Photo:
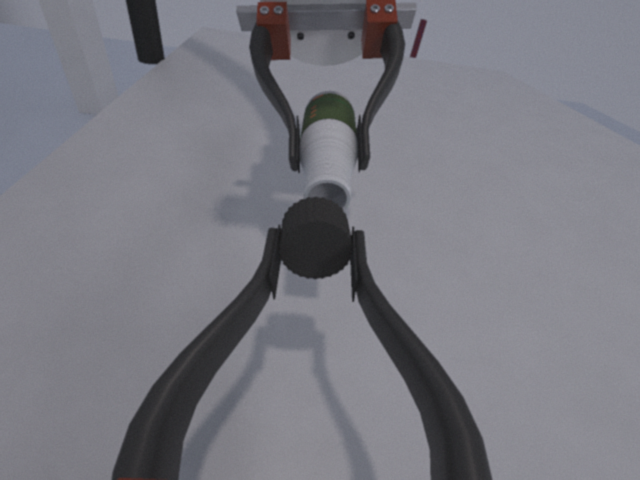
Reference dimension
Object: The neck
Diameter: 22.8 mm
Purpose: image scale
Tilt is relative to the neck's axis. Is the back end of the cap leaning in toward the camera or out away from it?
toward
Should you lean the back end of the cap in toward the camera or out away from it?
away
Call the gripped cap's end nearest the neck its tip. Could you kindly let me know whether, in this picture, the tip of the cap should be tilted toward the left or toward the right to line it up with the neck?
The tip should be tilted toward the right.
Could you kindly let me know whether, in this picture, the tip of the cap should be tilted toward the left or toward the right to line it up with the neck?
The tip should be tilted toward the right.
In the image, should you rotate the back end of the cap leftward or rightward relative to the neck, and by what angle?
Leftward, 4°
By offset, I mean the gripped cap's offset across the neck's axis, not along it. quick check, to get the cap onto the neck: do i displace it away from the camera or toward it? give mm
toward the camera, 1.9 mm
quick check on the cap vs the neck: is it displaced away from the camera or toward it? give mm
away from the camera, 1.9 mm
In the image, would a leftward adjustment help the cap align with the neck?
No
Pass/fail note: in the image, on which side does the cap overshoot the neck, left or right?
Left
